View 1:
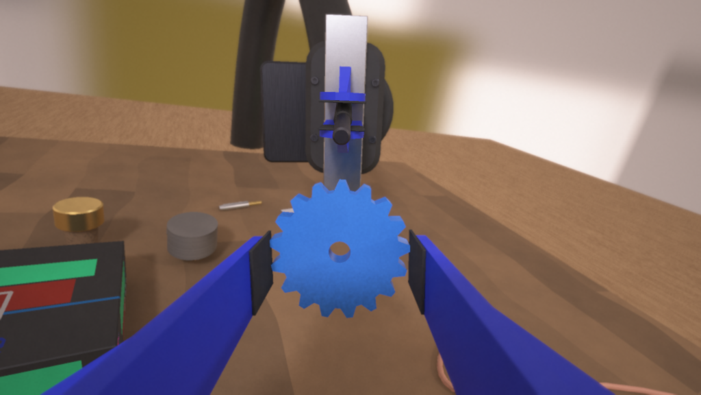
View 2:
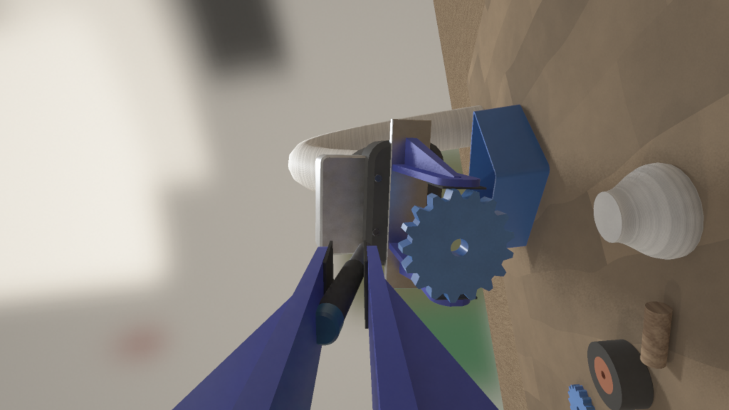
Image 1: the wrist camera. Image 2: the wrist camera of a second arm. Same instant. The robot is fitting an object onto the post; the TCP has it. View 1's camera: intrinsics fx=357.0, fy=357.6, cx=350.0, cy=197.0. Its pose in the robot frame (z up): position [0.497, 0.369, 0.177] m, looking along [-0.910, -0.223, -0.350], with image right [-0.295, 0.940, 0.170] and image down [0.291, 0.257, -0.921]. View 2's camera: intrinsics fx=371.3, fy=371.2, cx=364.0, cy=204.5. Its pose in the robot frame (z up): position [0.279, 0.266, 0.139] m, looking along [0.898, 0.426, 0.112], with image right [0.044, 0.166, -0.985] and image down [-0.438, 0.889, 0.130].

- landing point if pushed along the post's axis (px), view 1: (340, 233)
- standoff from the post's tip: 8 mm
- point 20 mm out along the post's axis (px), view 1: (339, 156)
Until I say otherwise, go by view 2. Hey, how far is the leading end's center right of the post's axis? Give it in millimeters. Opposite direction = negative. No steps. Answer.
34
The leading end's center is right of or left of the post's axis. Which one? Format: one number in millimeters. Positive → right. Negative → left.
34
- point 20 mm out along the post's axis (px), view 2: (372, 236)
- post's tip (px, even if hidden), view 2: (365, 249)
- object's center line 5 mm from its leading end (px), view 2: (454, 244)
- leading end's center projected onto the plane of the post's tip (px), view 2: (461, 253)
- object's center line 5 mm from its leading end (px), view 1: (339, 250)
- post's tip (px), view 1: (341, 136)
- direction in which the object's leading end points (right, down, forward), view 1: [0.00, -0.15, 0.99]
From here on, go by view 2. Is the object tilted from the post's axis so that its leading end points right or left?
right
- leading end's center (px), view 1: (340, 245)
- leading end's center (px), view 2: (459, 247)
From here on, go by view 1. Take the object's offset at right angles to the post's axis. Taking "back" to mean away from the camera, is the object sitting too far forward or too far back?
too far back
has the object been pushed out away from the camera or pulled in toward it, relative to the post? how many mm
pushed out away from the camera, 34 mm
